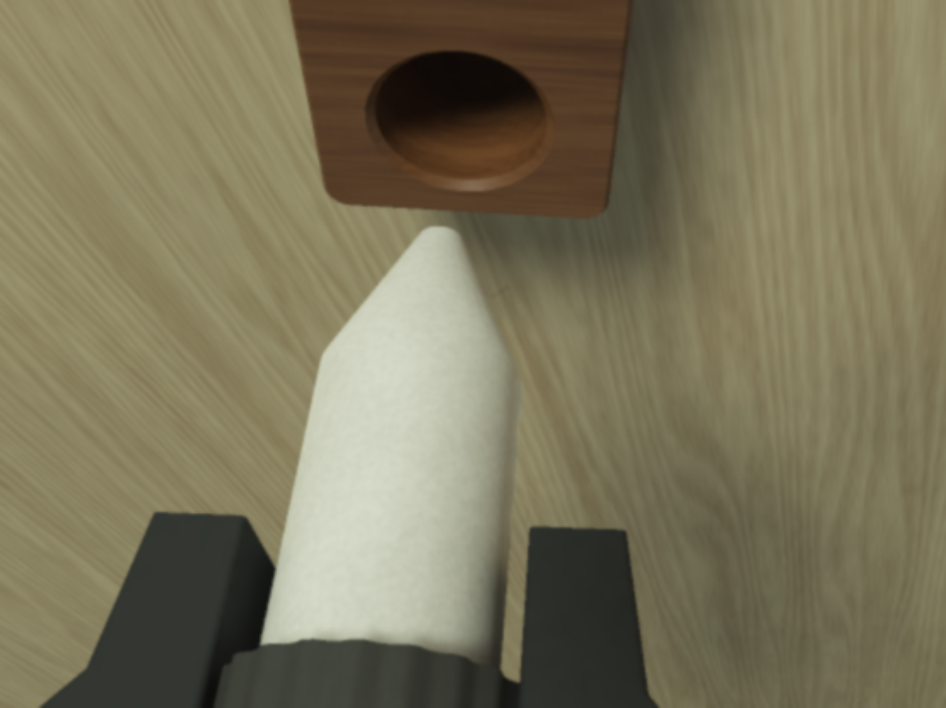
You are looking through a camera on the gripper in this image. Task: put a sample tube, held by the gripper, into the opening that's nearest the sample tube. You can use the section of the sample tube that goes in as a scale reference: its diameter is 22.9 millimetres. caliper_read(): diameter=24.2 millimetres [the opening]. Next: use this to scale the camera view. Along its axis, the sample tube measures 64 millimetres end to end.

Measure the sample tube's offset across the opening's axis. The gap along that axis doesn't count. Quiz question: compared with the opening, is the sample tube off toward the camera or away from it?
Toward it
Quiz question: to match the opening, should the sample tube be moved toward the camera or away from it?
Away from it
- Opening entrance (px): [460, 125]
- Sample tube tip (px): [441, 241]
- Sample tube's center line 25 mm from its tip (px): [416, 413]
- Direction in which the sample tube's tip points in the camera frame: [0.05, -0.80, 0.60]
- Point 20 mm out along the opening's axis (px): [445, 233]
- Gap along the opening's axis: 22.8 mm
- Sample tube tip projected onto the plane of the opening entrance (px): [458, 116]
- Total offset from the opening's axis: 1.7 mm
